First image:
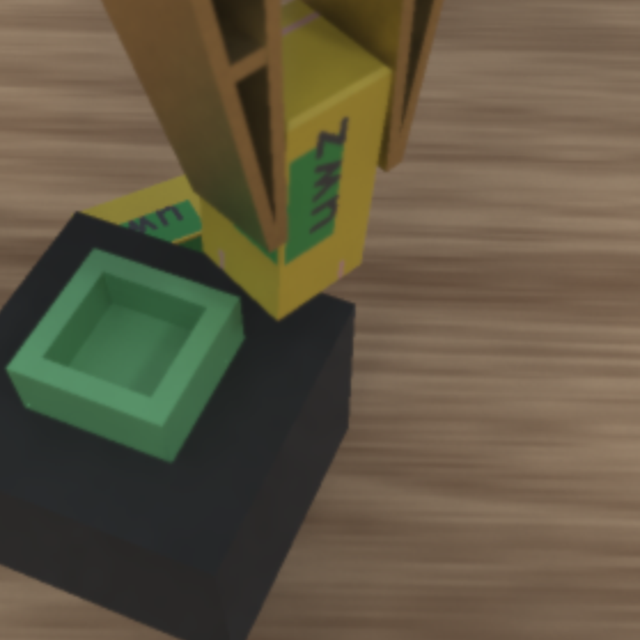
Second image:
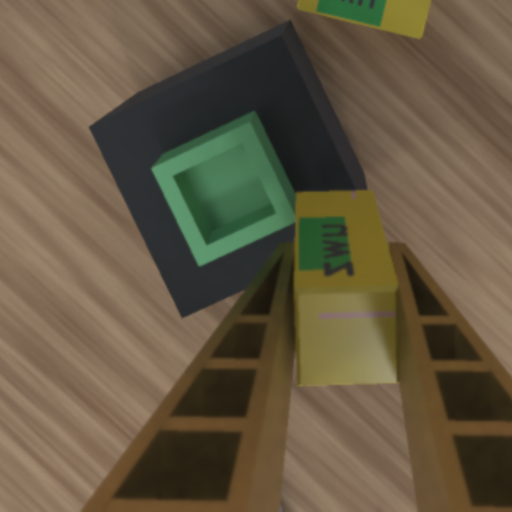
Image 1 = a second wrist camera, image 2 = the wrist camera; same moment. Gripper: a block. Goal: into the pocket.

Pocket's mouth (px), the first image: (126, 332)
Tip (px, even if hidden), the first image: (282, 260)
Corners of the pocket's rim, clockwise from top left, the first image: (103, 271), (207, 307), (151, 397), (41, 357)
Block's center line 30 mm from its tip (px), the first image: (292, 57)
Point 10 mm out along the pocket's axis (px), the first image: (110, 277)
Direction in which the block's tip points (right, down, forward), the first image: [-0.09, 0.48, 0.87]
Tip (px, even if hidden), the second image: (335, 226)
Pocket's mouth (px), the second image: (224, 194)
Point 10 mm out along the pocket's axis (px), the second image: (214, 217)
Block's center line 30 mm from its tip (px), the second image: (347, 338)
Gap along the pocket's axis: 1.8 mm
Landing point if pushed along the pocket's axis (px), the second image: (334, 222)
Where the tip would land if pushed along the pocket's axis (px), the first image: (282, 270)
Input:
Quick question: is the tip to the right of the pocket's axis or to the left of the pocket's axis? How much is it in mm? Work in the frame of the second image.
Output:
Right, 21.7 mm
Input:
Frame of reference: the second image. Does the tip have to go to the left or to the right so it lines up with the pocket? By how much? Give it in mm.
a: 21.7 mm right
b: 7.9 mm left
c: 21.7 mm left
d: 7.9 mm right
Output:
c
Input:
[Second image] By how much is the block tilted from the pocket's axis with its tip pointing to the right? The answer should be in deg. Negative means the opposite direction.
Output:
-3
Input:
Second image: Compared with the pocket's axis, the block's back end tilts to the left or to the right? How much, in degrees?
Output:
Right, 3°
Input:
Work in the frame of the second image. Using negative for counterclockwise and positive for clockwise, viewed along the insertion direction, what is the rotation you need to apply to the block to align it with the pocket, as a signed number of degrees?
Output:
-24°
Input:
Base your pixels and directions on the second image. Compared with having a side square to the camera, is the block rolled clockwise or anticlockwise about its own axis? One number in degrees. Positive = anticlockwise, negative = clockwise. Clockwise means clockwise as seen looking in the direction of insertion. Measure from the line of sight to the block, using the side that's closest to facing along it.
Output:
-5
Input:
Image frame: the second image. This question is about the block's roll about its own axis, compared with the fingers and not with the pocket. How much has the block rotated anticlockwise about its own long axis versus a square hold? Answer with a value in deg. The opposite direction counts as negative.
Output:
0
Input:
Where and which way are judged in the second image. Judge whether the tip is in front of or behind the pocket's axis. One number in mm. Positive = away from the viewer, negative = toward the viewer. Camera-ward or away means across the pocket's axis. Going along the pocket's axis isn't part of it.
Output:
1.3
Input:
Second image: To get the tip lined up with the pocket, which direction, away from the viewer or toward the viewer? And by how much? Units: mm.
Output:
Toward, 1.3 mm
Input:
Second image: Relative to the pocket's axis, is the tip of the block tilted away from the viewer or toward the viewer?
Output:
Toward
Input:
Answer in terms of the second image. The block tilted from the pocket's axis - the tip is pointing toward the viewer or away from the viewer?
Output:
Toward
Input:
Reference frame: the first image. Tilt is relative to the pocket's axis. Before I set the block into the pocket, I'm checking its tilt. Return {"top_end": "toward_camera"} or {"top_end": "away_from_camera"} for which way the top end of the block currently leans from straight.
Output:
{"top_end": "toward_camera"}
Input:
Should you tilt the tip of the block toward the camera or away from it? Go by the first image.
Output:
toward
